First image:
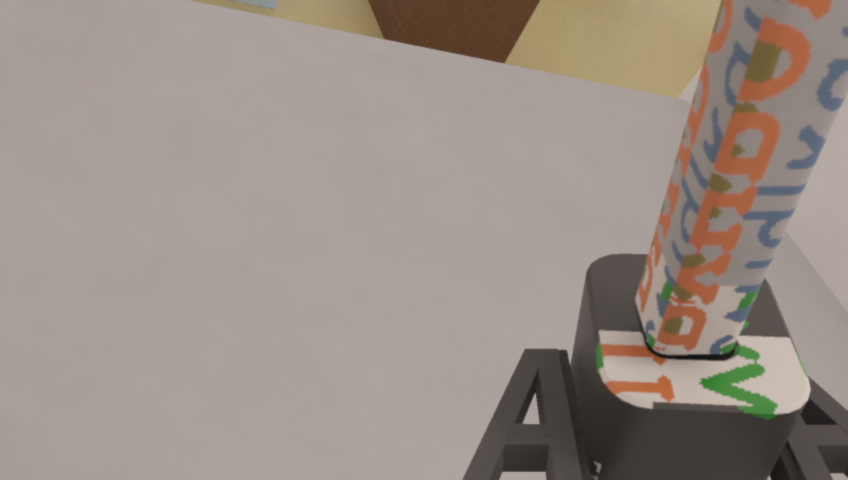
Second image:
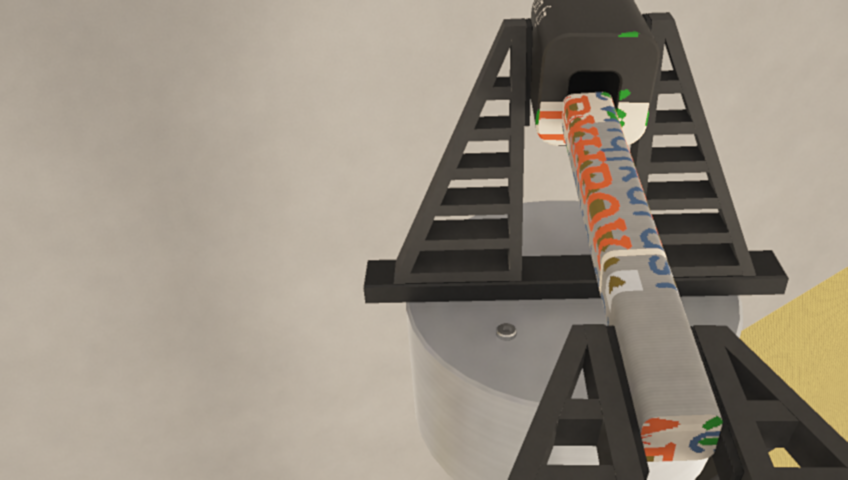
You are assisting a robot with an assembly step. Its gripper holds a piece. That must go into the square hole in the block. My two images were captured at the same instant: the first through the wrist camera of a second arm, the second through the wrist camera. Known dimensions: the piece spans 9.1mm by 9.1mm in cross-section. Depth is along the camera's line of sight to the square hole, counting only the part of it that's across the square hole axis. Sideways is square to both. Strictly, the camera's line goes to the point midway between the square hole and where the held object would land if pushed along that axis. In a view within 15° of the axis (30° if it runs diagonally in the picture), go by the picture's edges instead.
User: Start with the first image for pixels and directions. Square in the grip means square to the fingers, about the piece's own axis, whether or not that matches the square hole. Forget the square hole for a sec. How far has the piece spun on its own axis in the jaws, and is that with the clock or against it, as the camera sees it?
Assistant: 5 degrees against the clock
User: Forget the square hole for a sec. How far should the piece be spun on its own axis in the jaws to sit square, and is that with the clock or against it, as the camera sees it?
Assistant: 5 degrees with the clock
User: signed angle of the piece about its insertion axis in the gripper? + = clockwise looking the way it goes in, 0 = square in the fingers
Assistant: -5°
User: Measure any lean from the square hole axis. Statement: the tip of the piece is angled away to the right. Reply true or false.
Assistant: false
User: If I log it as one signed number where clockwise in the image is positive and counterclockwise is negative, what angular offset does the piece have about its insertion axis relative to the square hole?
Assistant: -5°
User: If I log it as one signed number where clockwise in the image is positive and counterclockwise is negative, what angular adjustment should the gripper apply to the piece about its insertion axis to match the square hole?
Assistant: 5°
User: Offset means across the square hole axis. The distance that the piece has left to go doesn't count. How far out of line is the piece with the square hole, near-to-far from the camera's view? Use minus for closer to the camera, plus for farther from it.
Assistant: -2.7 mm
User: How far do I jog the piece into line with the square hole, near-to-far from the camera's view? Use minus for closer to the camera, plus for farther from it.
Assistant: +2.7 mm
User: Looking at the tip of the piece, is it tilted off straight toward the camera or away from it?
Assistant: Away
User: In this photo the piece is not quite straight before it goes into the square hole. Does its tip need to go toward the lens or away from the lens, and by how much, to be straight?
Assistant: Toward the lens, 2°
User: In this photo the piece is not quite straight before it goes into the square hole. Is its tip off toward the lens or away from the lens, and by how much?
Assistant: Away from the lens, 2°
